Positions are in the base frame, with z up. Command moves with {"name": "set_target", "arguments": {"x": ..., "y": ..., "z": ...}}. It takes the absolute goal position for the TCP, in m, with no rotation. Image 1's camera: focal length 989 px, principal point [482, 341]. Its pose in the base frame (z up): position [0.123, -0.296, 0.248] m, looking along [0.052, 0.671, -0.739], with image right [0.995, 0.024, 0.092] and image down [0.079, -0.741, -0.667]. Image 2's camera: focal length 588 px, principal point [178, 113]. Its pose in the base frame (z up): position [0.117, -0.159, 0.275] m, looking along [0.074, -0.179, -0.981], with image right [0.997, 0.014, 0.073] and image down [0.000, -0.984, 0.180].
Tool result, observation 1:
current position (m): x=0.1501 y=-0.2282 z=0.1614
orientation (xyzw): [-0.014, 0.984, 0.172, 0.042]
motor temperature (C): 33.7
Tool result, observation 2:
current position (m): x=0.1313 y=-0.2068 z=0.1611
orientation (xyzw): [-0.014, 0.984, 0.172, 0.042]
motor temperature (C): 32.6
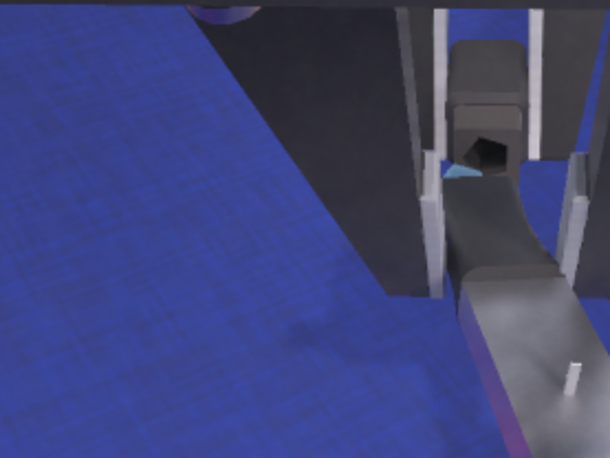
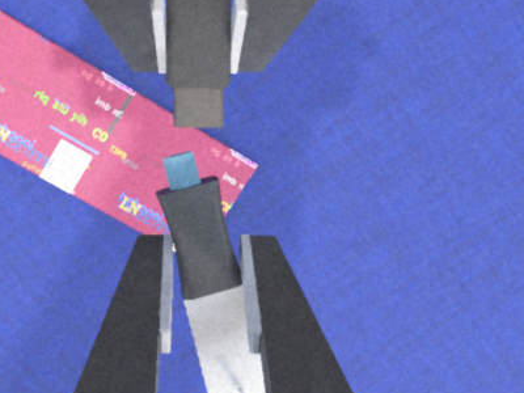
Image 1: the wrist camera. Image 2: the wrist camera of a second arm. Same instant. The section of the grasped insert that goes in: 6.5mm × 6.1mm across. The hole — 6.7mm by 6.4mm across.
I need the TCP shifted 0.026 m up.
{"name": "set_target", "arguments": {"x": 0.1313, "y": -0.2068, "z": 0.1871}}

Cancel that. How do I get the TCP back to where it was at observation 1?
{"name": "set_target", "arguments": {"x": 0.1501, "y": -0.2282, "z": 0.1614}}

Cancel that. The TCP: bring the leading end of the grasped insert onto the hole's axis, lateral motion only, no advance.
{"name": "set_target", "arguments": {"x": 0.1351, "y": -0.2066, "z": 0.1623}}
